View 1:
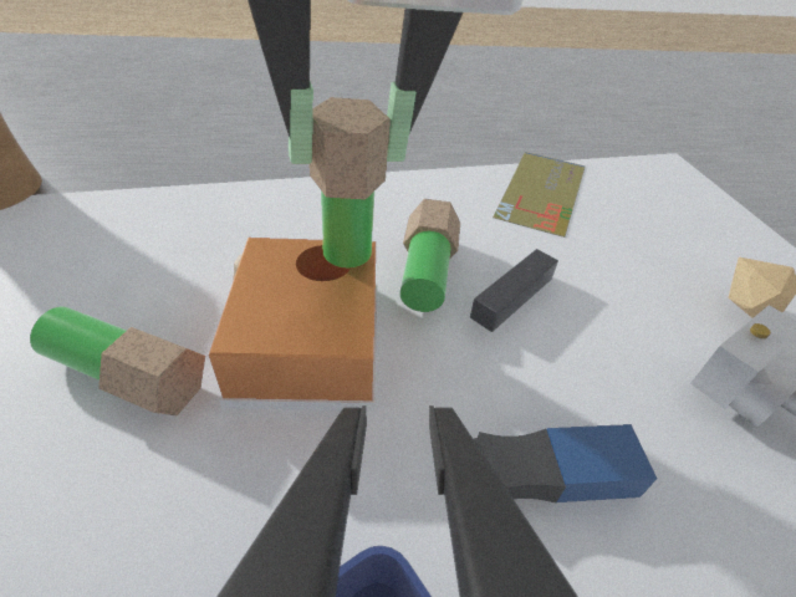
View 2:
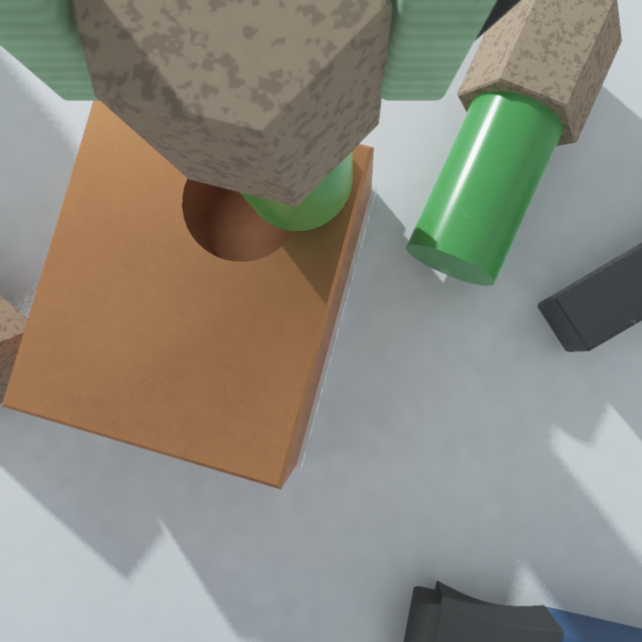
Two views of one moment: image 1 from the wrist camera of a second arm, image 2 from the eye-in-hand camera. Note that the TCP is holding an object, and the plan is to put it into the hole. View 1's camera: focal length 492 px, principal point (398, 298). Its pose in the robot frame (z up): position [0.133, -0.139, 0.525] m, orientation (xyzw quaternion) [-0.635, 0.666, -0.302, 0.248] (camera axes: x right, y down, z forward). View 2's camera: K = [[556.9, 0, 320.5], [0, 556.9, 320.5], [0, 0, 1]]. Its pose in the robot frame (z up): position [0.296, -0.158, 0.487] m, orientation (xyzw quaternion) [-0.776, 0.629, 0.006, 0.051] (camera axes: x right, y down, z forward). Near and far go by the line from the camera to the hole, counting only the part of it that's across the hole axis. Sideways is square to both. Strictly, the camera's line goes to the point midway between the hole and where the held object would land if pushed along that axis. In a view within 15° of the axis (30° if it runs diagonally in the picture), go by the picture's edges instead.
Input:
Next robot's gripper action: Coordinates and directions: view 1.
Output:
Swing the object's back end 3° away from the camera, pivoting on its bottom. Move the object 12.1 mm left and 7.1 mm towards the camera. Then guide it straight in.
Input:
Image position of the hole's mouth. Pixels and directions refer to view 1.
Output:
(324, 262)
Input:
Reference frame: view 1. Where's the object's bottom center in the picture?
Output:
(347, 251)
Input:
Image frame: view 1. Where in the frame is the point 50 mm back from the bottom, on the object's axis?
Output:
(348, 166)
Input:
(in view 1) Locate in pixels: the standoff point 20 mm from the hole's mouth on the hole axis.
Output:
(322, 230)
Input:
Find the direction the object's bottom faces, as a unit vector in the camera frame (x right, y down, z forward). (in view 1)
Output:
[-0.08, 0.68, 0.73]
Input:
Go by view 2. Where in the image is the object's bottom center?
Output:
(298, 176)
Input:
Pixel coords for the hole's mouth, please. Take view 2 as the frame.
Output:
(242, 200)
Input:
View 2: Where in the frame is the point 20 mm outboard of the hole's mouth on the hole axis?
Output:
(220, 171)
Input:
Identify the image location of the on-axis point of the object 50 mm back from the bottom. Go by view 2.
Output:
(260, 78)
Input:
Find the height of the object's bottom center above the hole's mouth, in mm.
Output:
1.2 mm
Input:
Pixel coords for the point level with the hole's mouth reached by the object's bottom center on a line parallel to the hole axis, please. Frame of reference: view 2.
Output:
(298, 178)
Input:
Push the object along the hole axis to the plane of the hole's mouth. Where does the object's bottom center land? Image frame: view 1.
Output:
(347, 252)
